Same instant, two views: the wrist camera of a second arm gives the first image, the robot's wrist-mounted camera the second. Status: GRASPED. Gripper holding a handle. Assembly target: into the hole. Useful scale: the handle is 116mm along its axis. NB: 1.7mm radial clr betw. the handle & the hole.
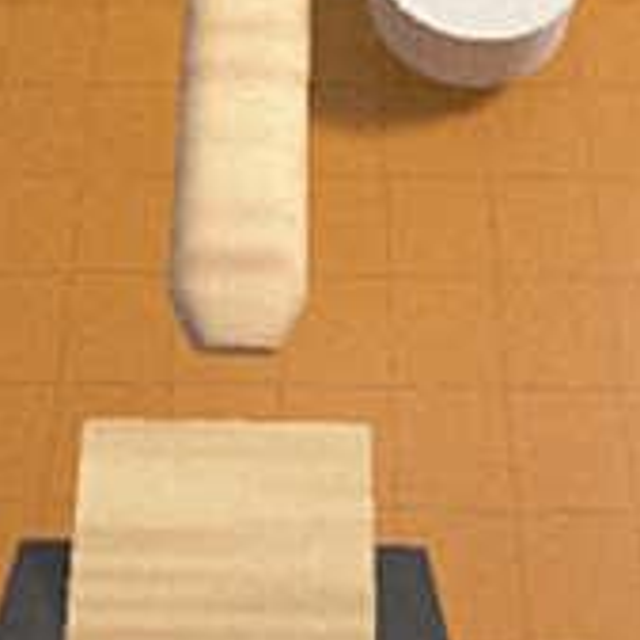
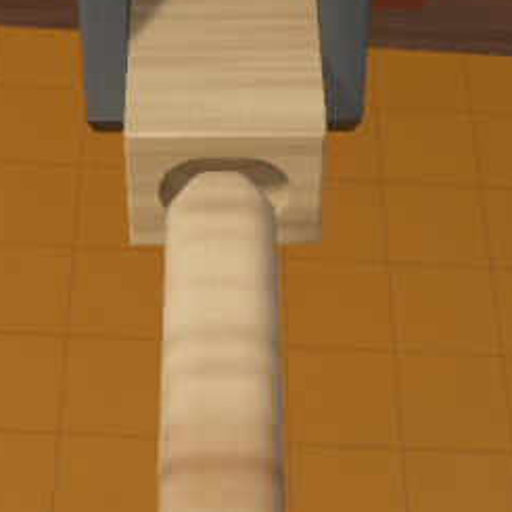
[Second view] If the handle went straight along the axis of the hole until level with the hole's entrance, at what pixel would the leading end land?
(221, 149)

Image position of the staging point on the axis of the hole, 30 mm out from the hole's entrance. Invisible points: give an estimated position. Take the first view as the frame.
(237, 84)

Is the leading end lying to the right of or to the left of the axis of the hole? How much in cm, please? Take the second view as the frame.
Left, 0.04 cm

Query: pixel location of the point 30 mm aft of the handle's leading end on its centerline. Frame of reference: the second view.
(221, 429)

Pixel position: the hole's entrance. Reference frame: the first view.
(227, 433)

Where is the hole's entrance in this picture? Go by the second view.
(225, 192)

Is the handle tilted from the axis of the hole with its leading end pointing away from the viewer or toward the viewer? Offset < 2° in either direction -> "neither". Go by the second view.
neither

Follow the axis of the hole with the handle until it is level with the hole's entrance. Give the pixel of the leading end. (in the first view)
(233, 424)

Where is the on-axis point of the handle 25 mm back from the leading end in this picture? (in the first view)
(244, 54)

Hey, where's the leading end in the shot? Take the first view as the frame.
(235, 350)

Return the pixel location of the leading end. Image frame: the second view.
(221, 186)

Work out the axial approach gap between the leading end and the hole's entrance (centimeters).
0.54 cm

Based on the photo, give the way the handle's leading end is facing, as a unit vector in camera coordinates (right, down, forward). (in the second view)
[0.00, -0.72, 0.69]

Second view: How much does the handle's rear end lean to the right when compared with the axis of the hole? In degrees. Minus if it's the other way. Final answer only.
-0.4

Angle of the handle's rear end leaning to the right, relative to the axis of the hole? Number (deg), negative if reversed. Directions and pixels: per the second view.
-0.4

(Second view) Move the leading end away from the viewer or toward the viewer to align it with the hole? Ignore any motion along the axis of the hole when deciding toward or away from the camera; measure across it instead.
Away

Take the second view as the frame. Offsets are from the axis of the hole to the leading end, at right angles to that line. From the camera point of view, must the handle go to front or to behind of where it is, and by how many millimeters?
To behind, 6.4 mm

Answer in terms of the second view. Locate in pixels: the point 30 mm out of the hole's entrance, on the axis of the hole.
(227, 420)
